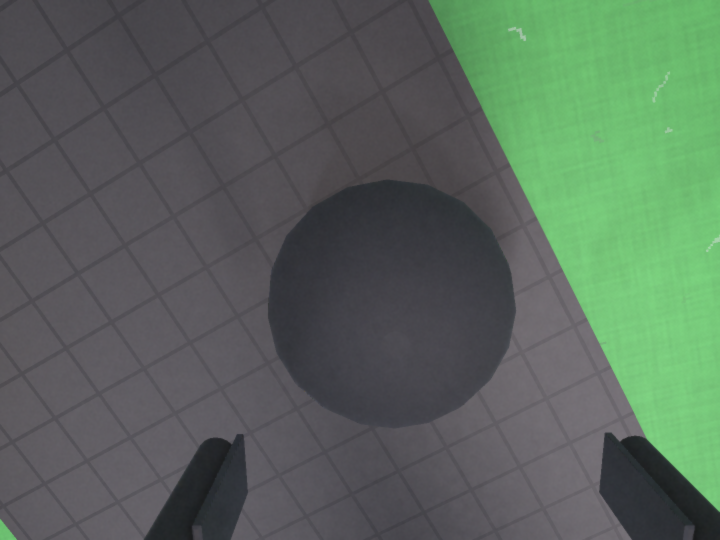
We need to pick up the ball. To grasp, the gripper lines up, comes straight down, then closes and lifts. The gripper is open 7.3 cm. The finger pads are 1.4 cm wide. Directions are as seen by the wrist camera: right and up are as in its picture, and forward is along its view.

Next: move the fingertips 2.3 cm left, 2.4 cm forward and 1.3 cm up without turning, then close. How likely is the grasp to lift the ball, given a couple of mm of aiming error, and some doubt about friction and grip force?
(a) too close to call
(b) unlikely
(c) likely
b

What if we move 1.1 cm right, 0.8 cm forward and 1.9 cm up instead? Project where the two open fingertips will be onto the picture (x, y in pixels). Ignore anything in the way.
(304, 366) and (634, 364)

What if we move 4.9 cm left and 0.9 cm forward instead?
(39, 447) and (361, 446)
